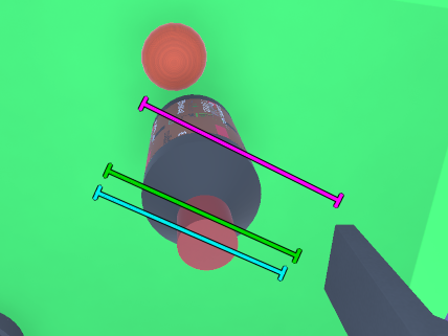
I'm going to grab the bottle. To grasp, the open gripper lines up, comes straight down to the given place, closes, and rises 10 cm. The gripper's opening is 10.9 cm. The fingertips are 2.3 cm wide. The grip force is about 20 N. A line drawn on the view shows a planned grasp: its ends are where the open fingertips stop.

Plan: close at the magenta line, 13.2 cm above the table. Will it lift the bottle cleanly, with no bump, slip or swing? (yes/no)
no
